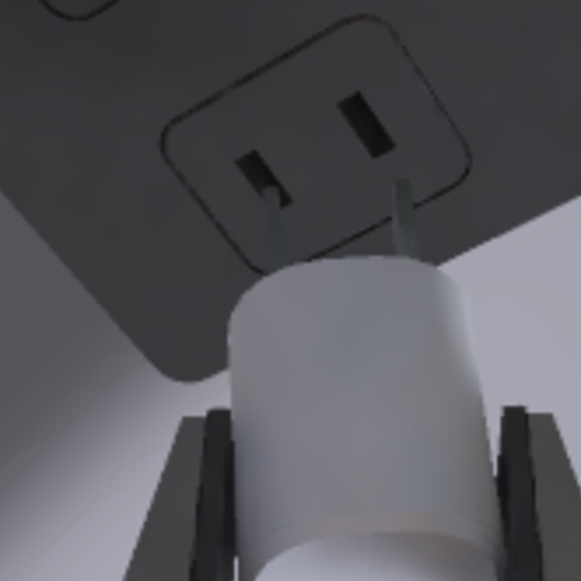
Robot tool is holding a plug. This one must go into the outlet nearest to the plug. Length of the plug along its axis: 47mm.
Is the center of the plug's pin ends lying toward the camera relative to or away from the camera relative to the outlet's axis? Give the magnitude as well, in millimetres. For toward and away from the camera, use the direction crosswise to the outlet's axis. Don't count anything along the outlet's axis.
toward, 2.1 mm
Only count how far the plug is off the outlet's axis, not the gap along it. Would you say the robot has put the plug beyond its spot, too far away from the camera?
No
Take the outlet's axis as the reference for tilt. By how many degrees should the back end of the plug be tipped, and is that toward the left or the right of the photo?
7°, toward the left.
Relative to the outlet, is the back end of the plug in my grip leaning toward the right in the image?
Yes
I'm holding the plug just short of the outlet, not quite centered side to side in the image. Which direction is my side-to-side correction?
Leftward.
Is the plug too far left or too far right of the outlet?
right
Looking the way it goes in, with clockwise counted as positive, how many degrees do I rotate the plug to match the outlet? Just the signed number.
-31
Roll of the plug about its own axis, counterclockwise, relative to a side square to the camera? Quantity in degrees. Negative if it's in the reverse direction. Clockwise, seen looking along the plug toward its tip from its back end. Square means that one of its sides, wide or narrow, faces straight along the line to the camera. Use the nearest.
-4
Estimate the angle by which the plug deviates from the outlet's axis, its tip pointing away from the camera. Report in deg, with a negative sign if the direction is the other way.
-9
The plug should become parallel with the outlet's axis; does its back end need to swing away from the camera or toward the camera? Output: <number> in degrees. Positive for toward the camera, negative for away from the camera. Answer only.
+9
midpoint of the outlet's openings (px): (314, 154)
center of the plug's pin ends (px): (336, 204)
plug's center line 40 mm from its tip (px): (367, 530)
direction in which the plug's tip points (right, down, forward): [-0.02, -0.83, 0.55]
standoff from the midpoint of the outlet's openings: 12.3 mm
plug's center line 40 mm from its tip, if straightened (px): (317, 480)
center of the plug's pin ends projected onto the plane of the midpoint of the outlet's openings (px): (340, 137)
